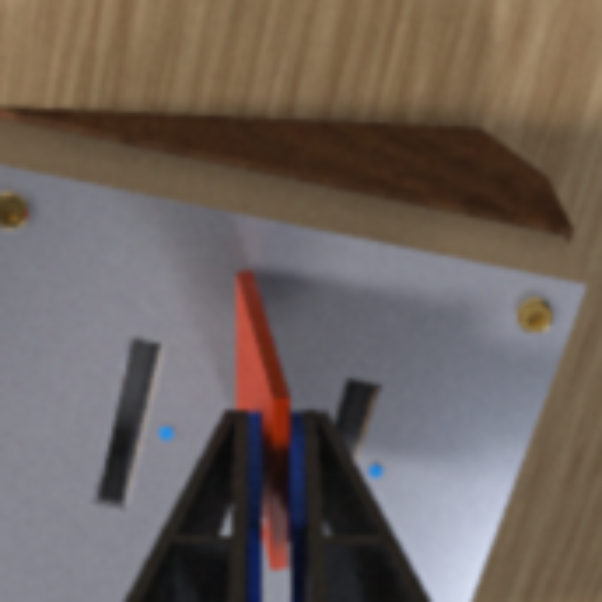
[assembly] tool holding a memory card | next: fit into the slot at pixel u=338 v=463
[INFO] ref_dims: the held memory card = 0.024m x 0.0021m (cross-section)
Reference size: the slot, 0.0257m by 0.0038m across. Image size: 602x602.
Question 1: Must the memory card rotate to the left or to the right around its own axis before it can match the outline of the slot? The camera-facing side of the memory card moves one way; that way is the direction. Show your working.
Across its leading end, its midline runs from (235, 351) to (251, 350)
Matched to the slot, that would run from (236, 350) to (251, 352)
So it's rolled about 13° to the left
Final answer: Right
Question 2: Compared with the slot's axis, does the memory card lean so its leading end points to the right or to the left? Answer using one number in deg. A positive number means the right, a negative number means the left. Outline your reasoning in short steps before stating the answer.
Leading end at (243, 351)
30 mm back along its center line: (278, 478)
If it were straight, that would be at (251, 472)
The difference has a component of 26.1 px to the right
At about 8.59 px/mm, that's 26.1 / 8.59 = 3.0 mm
Its rear end leans asin(3.0 / 30) = 6° that way, so its leading end points to the left
Final answer: -6
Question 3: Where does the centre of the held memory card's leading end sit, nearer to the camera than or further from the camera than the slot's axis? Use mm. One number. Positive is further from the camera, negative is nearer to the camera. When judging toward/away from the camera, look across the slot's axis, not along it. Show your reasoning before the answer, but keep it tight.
Leading end at (243, 351), slot at (338, 463)
Gap along the axis ≈ 0.6 mm
Pushed straight in, it lands at (243, 349)
Its miss has a component of 124.4 px nearer to the camera
Scale that way ≈ 6.4 px/mm
Offset = 124.4 / 6.4 = 19.4 mm
Final answer: -19.4
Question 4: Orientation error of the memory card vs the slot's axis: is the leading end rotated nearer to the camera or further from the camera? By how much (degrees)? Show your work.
If it were straight, the memory card would be seen about 28° from end-on
It's seen about 31° from end-on
Its rear end leans 31 - 28 = 3° further from the camera, so its leading end points nearer to the camera
Final answer: Nearer, 3 deg
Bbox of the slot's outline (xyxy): [302, 381, 376, 541]
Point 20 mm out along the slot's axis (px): (351, 546)
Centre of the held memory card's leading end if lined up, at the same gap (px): (339, 466)
